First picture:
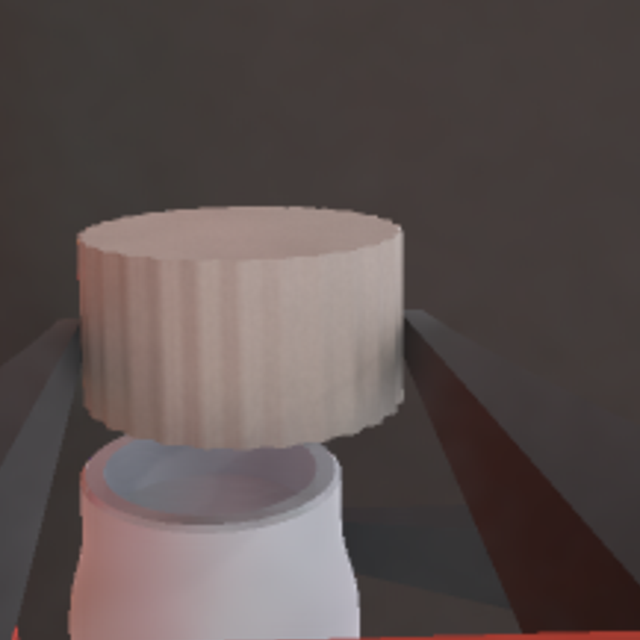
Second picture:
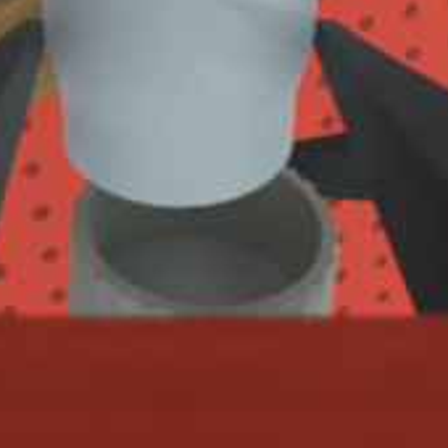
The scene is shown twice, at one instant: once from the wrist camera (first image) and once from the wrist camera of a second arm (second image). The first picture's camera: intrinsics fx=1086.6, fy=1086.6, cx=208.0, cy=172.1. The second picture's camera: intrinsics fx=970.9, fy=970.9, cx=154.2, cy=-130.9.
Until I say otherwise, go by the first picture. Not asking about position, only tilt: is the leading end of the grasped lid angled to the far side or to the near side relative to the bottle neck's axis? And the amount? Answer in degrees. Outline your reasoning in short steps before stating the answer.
If it were straight, the grasped lid would be seen about 70° from end-on
It's seen about 72° from end-on
Its back end leans 72 - 70 = 2° to the far side, so its leading end points to the near side
Final answer: near side, 2 degrees
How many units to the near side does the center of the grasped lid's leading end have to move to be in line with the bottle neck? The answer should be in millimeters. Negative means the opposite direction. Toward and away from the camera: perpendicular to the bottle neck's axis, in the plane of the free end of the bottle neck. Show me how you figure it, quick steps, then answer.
The first picture: leading end at (242, 391), bottle neck at (210, 465)
The second picture: leading end at (204, 218), bottle neck at (177, 135)
Let g be the gap along the axis, d the offset away from the first picture's camera, and s the offset to the right in the first picture
s ≈ 5.4 mm
In the first picture it looks 10.8 mm out along the axis: 0.91 g + 0.41 d - 0.01 s = 10.8
In the second picture it looks 5.0 mm across the axis (right is positive): -1.0 d + 0.04 s = 5.0
Solving: g = 14.1 mm, d = -4.8 mm
Final answer: -4.8
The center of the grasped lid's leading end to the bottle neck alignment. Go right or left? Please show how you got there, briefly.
Leading end at (242, 391), bottle neck at (210, 465)
Gap along the axis ≈ 14.0 mm
Pushed straight on, it lands at (244, 478)
Its miss has a component of 34.3 px right
Scale that way ≈ 6.35 px/mm
Offset = 34.3 / 6.35 = 5.4 mm
Final answer: left
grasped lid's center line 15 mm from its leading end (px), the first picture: (240, 296)
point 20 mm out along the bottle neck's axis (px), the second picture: (176, 226)
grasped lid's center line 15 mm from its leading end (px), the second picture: (199, 285)
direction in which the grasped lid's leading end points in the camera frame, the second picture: [0.04, -0.95, -0.32]
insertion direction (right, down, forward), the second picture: [0.00, -0.95, -0.32]
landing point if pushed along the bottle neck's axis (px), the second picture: (205, 153)
